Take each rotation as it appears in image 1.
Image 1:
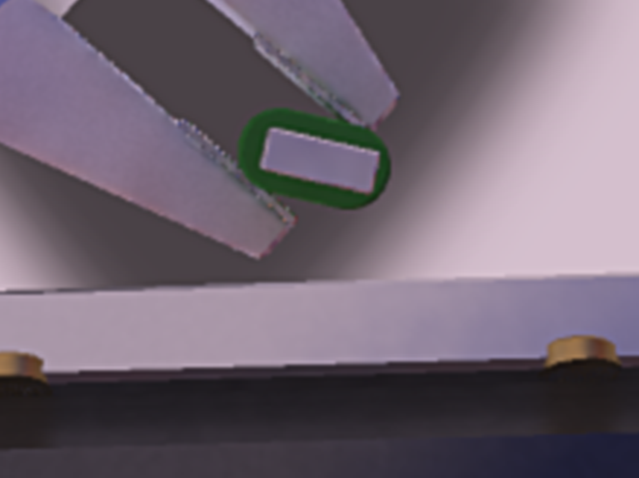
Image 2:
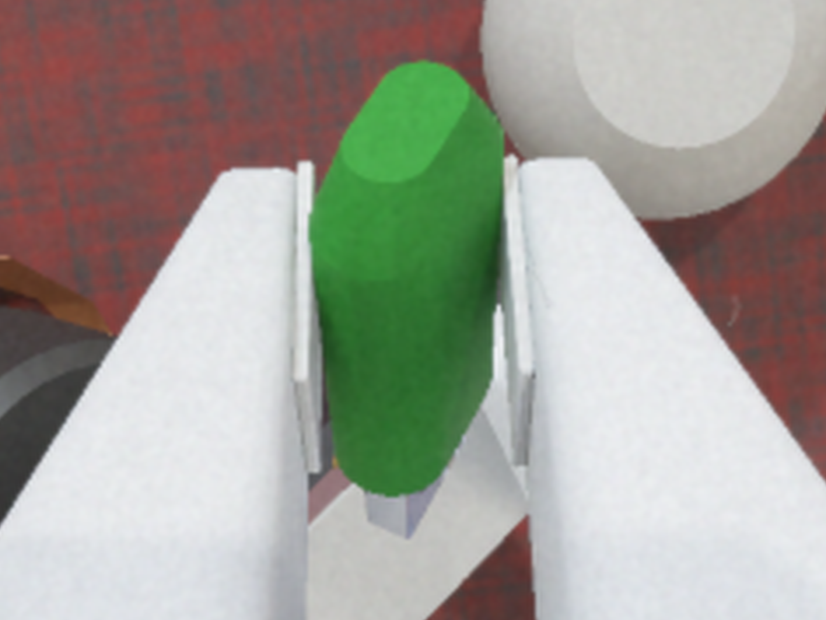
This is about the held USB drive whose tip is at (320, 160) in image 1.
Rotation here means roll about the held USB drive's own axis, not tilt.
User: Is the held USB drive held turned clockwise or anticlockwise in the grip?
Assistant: Anticlockwise
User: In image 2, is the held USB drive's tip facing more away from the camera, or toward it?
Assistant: Away
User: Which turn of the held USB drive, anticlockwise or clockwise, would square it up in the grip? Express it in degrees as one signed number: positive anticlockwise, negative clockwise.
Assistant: -28
